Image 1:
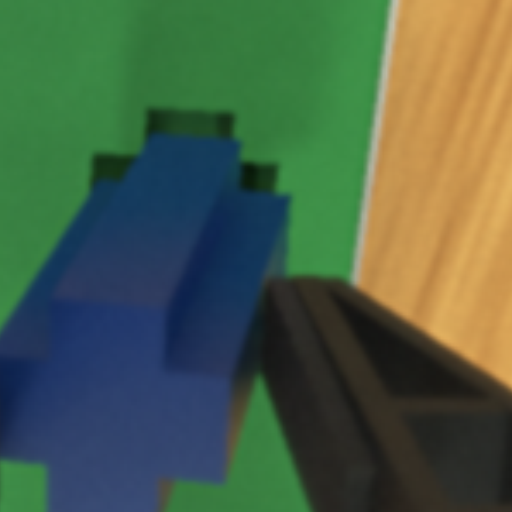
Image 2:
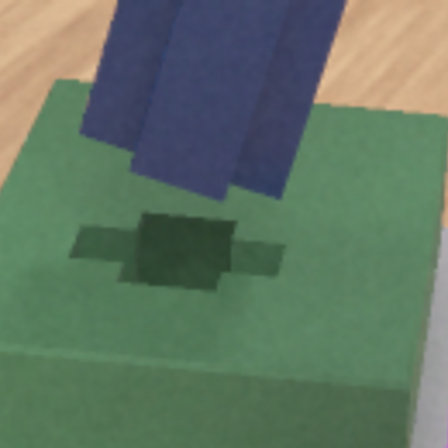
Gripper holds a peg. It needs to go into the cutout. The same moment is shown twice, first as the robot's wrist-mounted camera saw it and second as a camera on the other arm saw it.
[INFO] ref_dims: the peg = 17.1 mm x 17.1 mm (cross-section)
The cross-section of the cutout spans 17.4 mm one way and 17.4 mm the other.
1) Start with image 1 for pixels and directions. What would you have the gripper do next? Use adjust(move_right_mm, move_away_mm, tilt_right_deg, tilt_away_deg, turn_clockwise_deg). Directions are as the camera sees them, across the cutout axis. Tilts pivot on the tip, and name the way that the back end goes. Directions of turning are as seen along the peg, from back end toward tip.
adjust(0.0, 0.0, 13, 6, 3)
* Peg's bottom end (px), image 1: (191, 230)
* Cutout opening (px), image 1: (181, 200)
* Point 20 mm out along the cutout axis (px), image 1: (207, 274)
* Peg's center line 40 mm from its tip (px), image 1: (113, 398)
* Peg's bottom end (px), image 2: (182, 151)
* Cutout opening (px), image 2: (178, 250)
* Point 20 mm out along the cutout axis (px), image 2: (189, 12)
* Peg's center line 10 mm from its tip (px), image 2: (218, 37)
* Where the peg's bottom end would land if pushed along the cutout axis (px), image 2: (178, 250)
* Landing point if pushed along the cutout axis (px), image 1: (181, 200)
